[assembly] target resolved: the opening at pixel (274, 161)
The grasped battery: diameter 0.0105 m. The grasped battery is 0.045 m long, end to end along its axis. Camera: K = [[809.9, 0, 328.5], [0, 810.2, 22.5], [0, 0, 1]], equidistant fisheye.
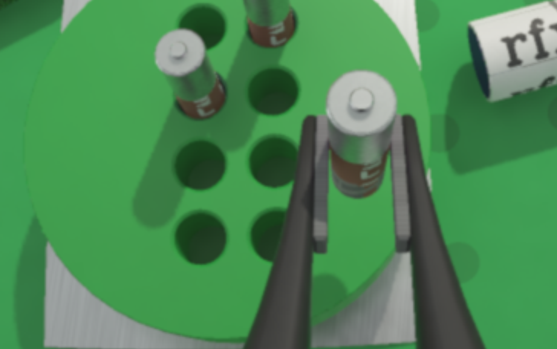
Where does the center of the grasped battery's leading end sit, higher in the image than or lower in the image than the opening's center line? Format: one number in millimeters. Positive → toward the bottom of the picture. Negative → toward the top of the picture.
+8.0

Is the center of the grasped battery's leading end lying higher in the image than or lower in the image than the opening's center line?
Lower
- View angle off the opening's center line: 15°
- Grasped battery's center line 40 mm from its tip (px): (361, 110)
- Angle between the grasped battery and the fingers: 61°
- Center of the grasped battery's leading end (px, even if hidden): (357, 173)
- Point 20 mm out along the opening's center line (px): (266, 136)
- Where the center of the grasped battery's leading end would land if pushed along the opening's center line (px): (356, 195)

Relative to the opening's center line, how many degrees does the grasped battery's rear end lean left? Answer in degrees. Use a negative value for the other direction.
0
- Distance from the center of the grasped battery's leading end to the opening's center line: 20.1 mm
